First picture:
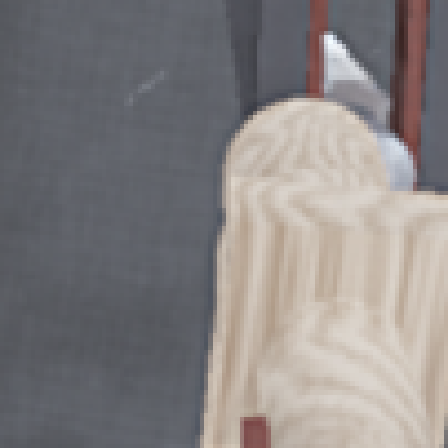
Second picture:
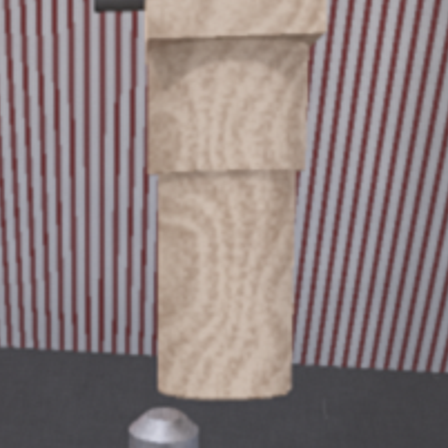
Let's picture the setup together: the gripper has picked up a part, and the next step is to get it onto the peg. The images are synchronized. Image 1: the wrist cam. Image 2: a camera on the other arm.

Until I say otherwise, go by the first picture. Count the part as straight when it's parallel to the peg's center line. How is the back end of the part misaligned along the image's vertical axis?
Tilted down
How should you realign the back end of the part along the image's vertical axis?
Tilt it up
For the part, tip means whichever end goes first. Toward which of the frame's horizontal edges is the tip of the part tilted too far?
Toward the top edge
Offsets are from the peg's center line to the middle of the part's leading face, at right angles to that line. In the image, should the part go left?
No
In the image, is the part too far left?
Yes
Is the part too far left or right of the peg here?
left
